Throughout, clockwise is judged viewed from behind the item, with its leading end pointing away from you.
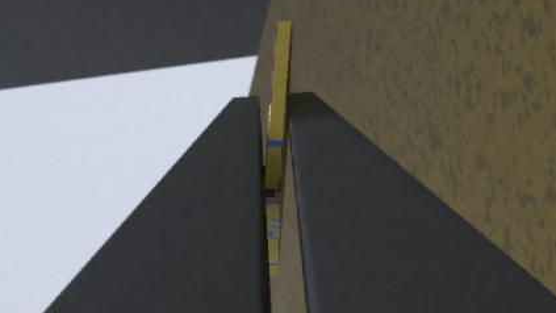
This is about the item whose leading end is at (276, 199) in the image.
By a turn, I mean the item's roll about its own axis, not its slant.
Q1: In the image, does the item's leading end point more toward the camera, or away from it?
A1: away
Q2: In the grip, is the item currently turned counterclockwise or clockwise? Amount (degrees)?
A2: clockwise, 8°
